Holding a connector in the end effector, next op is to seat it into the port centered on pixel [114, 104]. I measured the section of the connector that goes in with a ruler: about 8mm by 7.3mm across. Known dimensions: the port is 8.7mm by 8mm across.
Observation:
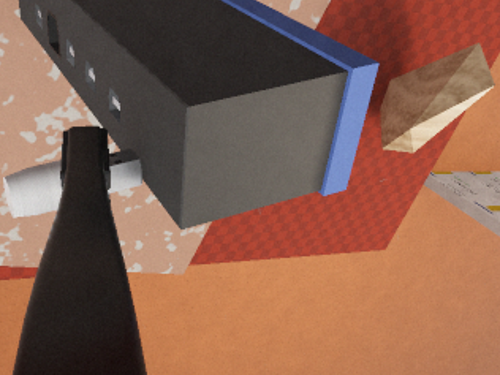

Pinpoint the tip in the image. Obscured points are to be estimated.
[135, 165]
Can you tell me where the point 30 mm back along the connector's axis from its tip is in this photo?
[24, 193]
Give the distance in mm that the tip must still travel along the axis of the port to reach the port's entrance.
1.6 mm
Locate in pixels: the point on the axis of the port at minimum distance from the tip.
[109, 106]
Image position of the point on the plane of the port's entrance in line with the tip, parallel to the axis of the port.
[141, 163]
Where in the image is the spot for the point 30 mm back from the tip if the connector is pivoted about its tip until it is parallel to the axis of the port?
[24, 192]
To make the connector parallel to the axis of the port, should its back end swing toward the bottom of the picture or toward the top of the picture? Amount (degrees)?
0°
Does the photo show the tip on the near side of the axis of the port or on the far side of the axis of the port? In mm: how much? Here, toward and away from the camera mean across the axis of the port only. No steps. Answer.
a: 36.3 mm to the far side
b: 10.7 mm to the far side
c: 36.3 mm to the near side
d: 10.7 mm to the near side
d
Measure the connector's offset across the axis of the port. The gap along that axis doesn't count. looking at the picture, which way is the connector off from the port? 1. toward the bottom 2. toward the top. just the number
1
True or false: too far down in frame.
True
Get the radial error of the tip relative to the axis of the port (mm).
20.2 mm
